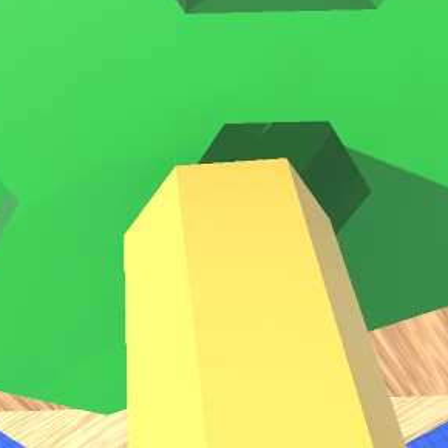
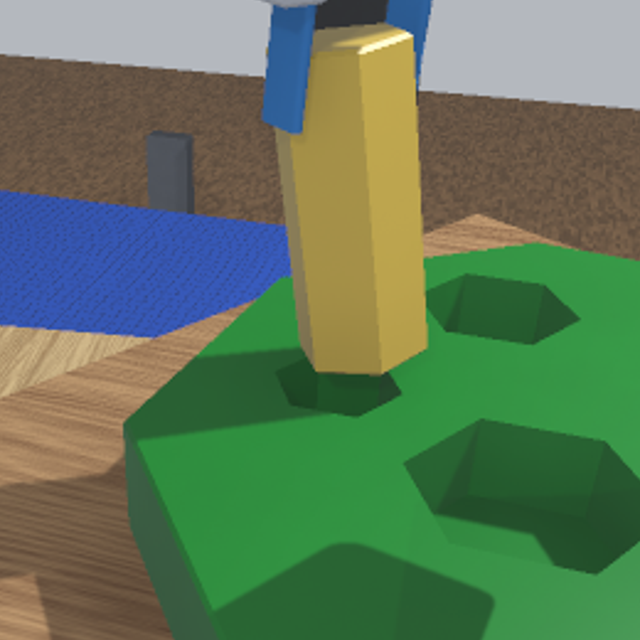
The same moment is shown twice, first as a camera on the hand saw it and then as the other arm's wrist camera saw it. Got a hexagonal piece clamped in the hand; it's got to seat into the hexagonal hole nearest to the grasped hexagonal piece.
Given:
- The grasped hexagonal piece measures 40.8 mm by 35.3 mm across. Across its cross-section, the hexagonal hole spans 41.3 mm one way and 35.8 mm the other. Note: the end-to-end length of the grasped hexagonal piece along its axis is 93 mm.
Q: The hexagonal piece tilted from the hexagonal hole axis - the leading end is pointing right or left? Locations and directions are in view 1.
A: left

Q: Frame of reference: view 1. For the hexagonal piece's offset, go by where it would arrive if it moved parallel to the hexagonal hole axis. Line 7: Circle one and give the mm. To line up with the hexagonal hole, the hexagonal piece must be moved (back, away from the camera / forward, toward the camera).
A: Back, away from the camera, 1.5 mm

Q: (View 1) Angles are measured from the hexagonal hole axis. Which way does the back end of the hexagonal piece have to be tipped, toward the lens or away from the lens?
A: Toward the lens

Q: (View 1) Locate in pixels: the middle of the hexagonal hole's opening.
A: x=273, y=194

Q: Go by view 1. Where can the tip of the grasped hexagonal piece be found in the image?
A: x=227, y=222

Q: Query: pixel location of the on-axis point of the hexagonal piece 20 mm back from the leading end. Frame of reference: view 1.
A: x=243, y=312

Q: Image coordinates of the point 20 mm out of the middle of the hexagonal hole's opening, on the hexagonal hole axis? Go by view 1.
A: x=287, y=265

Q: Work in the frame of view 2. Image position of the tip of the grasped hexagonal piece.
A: x=362, y=349

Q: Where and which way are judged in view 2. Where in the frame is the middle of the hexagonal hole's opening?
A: x=337, y=382

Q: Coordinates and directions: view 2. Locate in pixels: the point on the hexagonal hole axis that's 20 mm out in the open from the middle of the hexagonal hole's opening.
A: x=342, y=325

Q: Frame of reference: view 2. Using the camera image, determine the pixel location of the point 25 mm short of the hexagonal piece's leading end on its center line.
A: x=356, y=275

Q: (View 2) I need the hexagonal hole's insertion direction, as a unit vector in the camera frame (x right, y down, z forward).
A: [0.00, 0.83, 0.56]

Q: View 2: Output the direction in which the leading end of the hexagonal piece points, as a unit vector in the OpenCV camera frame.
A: [0.15, 0.85, 0.51]

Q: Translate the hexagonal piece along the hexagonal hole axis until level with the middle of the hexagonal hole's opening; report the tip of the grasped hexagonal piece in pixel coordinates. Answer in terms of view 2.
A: x=360, y=372

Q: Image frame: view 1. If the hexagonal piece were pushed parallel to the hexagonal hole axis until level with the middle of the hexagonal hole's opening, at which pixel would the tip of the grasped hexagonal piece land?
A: x=224, y=195
